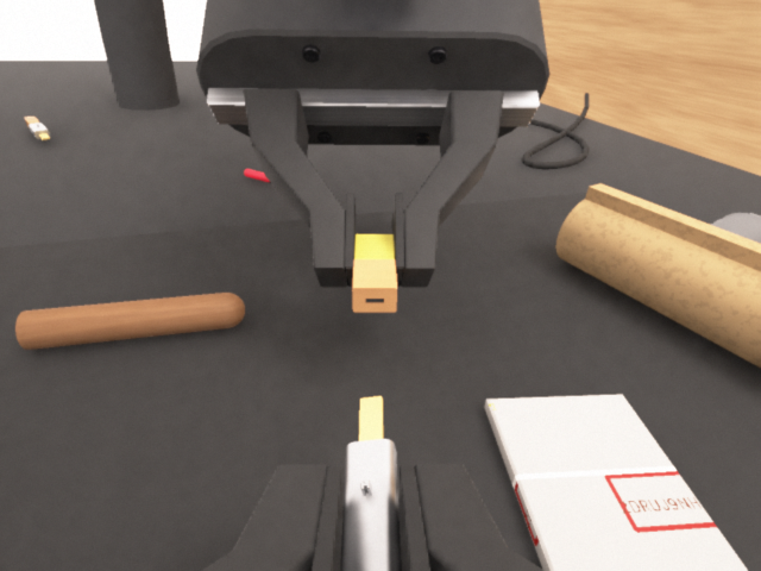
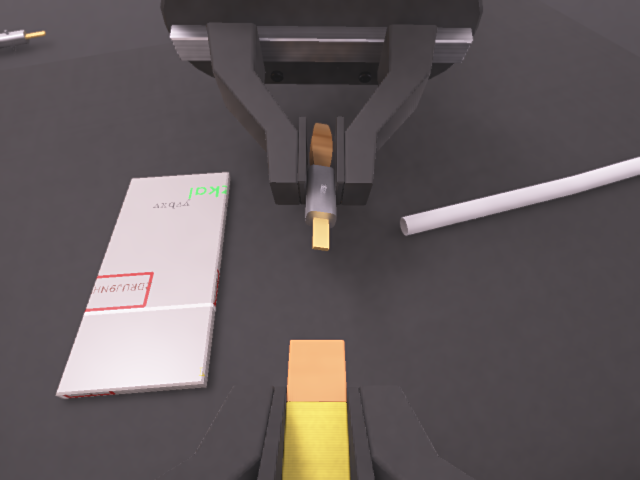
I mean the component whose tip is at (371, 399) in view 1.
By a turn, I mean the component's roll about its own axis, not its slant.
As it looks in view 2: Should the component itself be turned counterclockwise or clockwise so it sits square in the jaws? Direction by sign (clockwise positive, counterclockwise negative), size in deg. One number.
-10
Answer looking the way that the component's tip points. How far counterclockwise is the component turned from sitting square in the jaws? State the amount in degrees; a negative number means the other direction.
10
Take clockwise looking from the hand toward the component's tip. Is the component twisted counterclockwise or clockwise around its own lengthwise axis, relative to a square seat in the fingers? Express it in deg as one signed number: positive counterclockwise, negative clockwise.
10
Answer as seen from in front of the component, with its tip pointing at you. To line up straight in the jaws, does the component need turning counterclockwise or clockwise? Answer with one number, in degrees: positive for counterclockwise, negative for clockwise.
10
